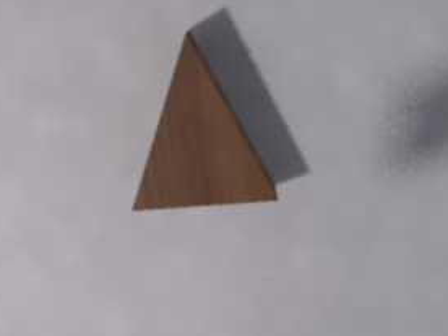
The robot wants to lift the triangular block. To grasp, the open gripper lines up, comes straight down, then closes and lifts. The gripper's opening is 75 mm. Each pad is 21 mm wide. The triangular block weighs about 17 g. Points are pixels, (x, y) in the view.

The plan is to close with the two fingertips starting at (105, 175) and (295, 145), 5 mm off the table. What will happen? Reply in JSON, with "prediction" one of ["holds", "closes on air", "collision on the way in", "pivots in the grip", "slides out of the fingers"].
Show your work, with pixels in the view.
Way in: clear.
The fingers overlap it by 12 mm from their tips.
Width at the pads: 52 mm
Once gripped, the pads press on it about 25° from head-on.
Weight: about 17 g
Center of mass: (200, 147), 6 mm horizontally from the middle of where it's gripped
The pads can hold that.
Answer: {"prediction": "holds"}
